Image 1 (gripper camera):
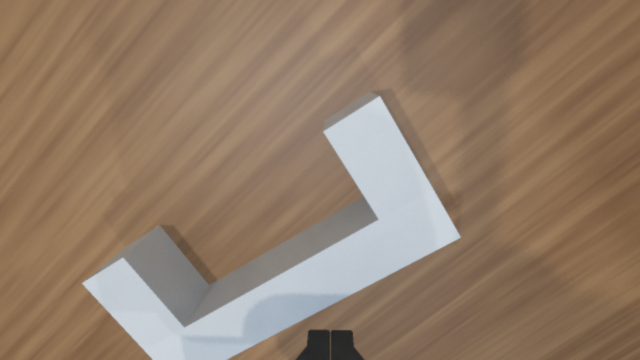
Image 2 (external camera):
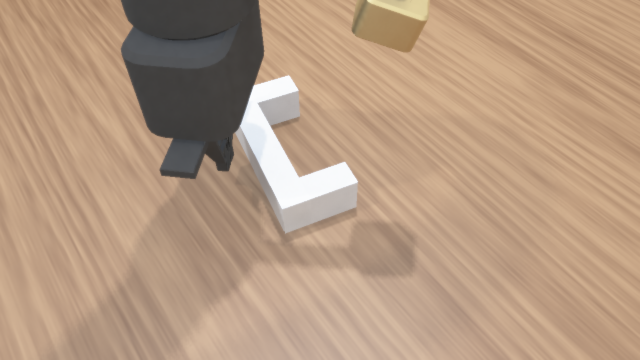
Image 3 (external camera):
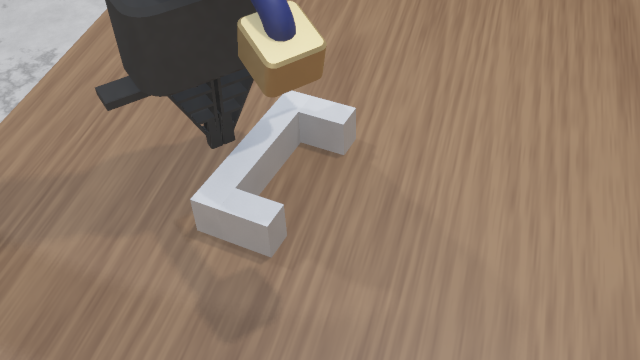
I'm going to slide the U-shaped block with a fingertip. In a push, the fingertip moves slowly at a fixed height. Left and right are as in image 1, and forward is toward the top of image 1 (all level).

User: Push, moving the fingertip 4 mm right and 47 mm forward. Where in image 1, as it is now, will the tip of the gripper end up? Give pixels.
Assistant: [343, 227]

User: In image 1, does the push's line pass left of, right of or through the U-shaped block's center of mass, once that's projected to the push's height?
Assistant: Right of it

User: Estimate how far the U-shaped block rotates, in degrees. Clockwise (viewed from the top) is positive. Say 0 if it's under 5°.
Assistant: -21

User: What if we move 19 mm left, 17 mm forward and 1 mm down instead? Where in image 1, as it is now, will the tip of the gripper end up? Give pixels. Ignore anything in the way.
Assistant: [281, 299]

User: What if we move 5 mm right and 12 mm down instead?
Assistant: [342, 317]
